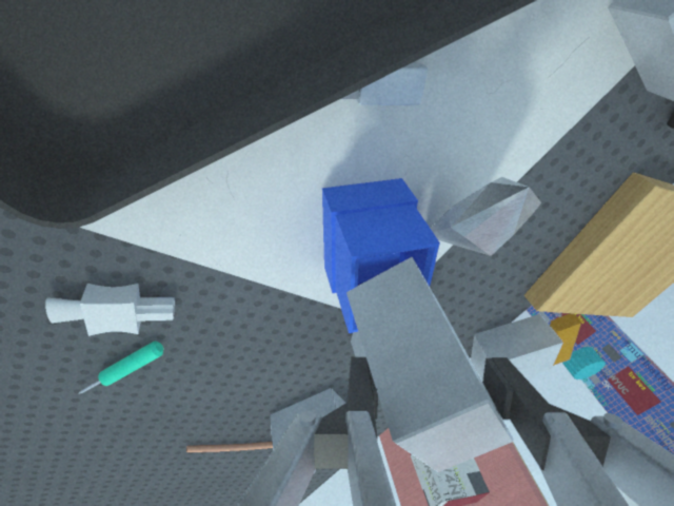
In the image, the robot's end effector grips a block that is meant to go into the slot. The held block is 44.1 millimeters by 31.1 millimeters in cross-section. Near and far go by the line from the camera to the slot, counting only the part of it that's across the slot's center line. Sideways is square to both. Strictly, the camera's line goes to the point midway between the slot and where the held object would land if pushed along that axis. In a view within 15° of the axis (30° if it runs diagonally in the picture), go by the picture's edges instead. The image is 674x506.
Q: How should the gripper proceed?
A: Roll the block 29° clockwise, as seen from its rear end. Move the block 1 mm to the left and 3 mm further from the camera. Then slide it straight in.

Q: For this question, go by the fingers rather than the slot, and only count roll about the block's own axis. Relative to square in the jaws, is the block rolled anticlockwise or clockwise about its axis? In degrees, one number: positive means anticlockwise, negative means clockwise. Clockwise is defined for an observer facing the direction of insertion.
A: 29

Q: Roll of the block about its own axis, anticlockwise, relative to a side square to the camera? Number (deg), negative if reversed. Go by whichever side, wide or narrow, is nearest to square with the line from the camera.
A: 8
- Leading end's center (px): [397, 300]
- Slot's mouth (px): [390, 291]
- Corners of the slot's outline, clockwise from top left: [360, 262], [430, 250], [416, 315], [356, 327]
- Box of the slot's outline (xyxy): [356, 250, 430, 327]
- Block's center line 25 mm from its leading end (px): [417, 346]
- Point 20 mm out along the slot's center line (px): [406, 324]
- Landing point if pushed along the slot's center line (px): [391, 287]
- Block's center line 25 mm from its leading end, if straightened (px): [418, 346]
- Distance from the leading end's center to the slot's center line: 3 mm
